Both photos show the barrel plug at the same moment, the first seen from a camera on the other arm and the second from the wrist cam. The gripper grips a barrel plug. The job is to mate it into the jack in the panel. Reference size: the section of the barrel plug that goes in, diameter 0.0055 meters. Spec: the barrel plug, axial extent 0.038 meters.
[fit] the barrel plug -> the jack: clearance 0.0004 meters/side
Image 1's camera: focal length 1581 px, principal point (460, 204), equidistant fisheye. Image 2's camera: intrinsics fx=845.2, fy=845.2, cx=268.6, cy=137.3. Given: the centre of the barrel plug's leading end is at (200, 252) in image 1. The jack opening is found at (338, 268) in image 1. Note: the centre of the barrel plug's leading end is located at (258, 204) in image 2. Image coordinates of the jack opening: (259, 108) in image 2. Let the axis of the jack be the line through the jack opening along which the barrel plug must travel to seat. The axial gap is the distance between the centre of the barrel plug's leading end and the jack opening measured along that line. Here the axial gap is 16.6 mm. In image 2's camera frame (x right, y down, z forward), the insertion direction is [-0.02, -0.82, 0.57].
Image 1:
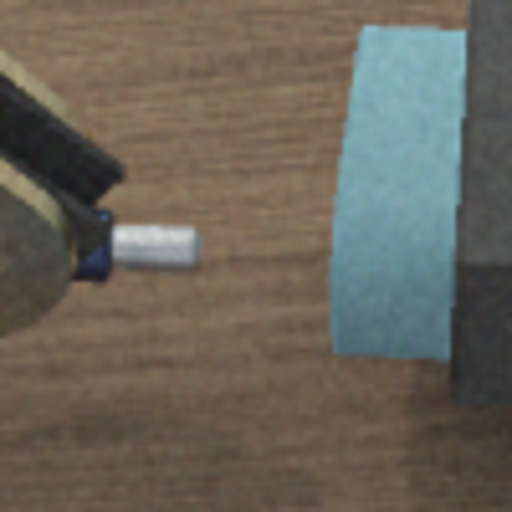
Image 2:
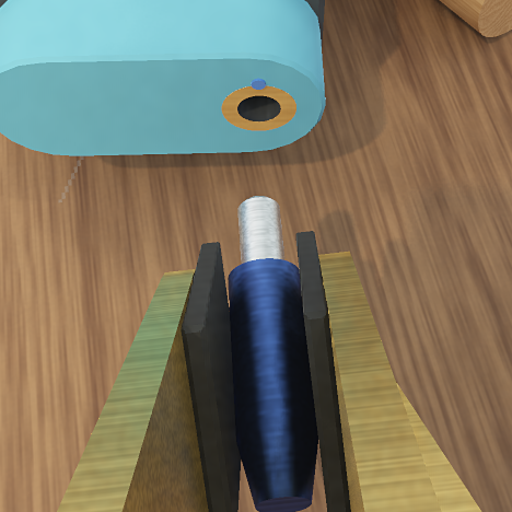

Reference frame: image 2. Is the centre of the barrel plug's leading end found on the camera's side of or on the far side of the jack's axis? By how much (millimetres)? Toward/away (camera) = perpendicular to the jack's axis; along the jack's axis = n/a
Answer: camera's side, 1.3 mm
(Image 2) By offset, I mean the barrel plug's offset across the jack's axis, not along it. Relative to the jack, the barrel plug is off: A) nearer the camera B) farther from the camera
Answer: A
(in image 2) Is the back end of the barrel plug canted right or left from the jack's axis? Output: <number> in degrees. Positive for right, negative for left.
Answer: 3
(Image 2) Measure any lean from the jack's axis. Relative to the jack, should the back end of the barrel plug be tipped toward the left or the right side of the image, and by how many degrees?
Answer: Toward the left side, 3 degrees
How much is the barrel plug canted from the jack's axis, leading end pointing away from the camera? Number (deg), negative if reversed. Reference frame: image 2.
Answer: 4
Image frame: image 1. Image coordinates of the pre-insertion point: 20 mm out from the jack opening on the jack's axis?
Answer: (173, 260)
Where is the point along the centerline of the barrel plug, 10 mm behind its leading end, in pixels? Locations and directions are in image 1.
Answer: (117, 246)
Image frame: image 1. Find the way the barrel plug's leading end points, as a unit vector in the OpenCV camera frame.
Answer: [0.99, 0.06, 0.08]
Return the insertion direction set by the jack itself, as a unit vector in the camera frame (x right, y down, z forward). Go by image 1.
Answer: [1.00, 0.05, -0.01]
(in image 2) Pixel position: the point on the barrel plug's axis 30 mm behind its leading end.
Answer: (277, 430)
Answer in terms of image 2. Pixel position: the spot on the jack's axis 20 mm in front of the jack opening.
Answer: (261, 231)
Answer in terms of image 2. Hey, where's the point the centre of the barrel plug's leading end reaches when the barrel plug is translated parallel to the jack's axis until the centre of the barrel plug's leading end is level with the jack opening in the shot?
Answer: (256, 103)
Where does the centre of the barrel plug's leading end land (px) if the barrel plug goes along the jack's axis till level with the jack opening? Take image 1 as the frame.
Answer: (338, 259)
